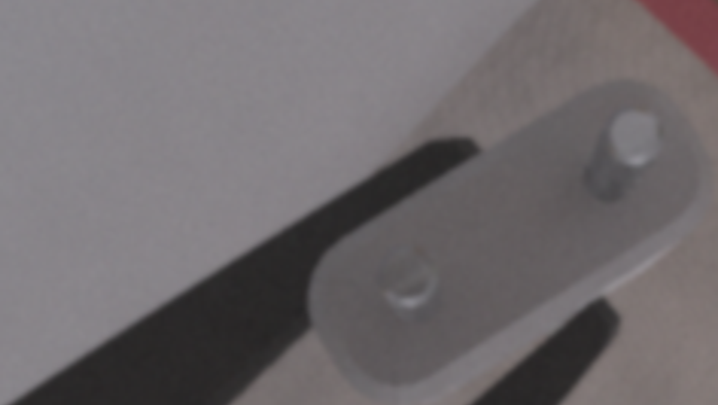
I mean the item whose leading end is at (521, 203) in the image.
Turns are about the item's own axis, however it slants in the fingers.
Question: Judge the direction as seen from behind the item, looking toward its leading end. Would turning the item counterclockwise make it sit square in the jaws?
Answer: no

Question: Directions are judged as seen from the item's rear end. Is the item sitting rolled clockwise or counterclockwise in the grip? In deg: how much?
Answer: counterclockwise, 8 degrees

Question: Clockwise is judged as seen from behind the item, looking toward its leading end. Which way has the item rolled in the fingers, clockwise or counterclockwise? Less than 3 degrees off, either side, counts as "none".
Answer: counterclockwise
